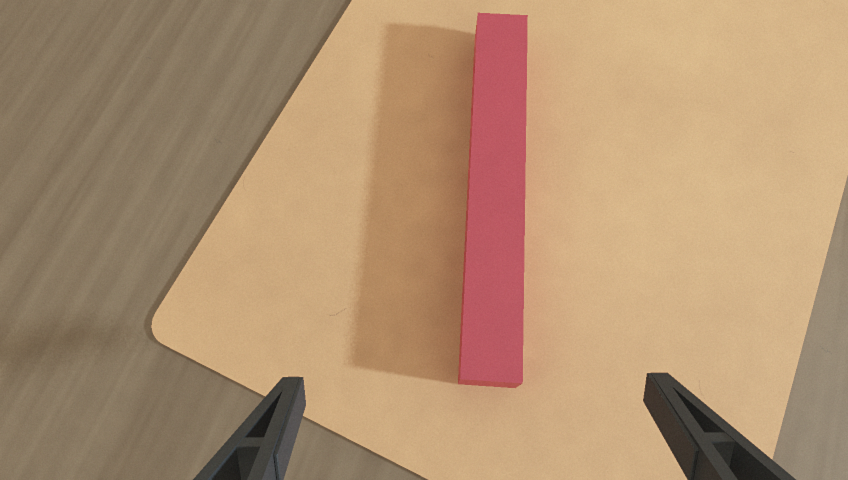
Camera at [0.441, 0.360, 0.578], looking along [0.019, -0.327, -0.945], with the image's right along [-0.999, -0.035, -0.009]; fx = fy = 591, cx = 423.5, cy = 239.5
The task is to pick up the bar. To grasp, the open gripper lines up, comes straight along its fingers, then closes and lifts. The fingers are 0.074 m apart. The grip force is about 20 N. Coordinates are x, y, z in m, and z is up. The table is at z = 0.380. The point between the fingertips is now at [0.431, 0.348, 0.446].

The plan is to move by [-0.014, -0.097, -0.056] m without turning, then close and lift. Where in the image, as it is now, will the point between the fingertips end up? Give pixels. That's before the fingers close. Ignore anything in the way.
[504, 128]

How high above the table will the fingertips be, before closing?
0.009 m

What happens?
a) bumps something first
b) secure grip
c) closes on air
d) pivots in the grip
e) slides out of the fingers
b

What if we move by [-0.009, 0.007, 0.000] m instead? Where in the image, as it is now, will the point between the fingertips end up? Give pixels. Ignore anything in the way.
[517, 423]

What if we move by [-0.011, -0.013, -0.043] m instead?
[501, 359]
